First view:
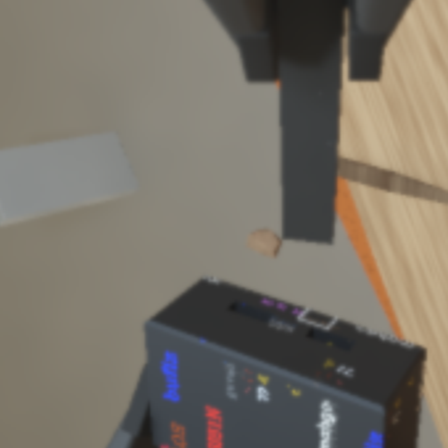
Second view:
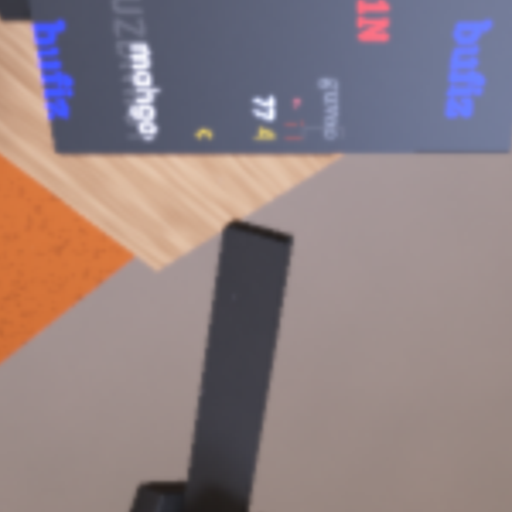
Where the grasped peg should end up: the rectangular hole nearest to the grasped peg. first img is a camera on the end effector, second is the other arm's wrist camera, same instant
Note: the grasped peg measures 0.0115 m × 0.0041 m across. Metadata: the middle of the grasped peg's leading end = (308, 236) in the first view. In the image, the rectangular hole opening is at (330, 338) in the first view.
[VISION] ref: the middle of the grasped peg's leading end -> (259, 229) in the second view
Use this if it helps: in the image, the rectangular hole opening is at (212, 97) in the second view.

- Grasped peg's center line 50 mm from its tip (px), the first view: (311, 58)
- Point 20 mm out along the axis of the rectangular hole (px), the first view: (333, 266)
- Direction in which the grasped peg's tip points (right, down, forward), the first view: [-0.02, 0.71, 0.70]
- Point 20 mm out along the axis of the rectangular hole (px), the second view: (218, 200)
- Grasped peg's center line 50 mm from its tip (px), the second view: (220, 481)
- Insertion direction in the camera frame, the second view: [-0.01, -0.82, -0.57]
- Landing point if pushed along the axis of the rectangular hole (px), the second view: (254, 97)
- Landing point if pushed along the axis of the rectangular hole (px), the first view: (306, 330)
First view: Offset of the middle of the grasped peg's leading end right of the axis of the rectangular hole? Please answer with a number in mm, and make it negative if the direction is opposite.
-6
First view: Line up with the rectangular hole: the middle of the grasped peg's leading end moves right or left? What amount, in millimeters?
Right, 6 mm
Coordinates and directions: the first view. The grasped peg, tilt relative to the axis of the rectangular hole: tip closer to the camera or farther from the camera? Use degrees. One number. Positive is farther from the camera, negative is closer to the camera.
20
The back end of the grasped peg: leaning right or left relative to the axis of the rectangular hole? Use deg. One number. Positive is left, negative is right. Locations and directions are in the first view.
0
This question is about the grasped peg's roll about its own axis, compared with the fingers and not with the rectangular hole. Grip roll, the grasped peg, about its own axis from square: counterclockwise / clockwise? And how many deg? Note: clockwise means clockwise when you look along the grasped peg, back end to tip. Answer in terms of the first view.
Clockwise, 8°
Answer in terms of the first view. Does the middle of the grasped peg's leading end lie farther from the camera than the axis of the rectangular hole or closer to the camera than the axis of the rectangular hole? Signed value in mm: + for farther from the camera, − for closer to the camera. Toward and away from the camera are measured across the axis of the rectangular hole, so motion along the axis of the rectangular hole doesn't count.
3
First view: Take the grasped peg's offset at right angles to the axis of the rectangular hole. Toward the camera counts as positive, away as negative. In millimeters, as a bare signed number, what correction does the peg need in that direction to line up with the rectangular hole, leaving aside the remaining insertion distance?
3
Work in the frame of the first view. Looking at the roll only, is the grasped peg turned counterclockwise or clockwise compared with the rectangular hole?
Counterclockwise
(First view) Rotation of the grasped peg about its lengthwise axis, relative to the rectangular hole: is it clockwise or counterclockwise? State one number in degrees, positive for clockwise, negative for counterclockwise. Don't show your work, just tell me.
-21
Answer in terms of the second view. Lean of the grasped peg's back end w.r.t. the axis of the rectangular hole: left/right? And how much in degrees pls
Left, 10°
